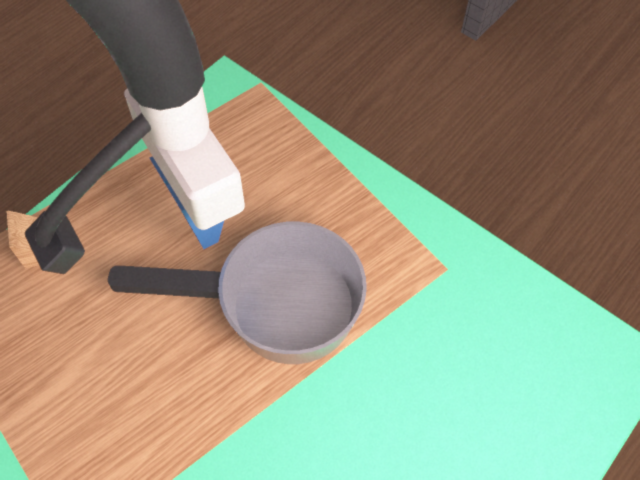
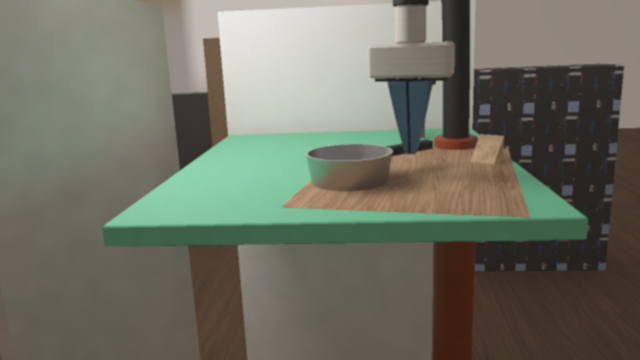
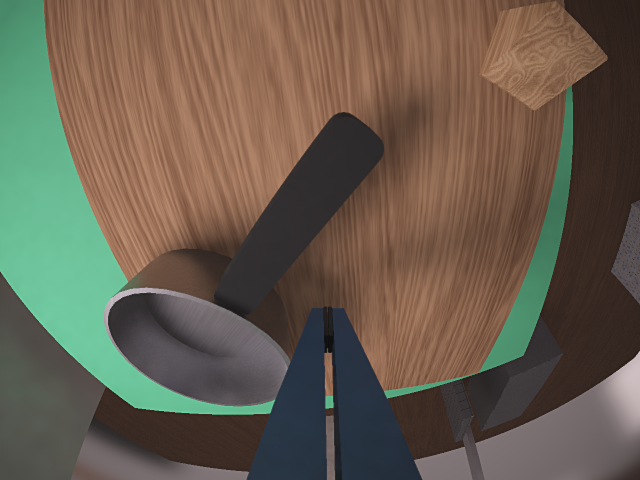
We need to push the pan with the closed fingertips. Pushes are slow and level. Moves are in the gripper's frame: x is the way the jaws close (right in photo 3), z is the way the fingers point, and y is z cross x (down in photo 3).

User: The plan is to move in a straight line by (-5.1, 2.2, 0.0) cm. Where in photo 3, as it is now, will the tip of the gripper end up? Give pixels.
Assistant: (242, 337)

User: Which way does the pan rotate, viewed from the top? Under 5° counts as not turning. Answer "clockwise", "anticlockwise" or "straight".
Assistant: straight
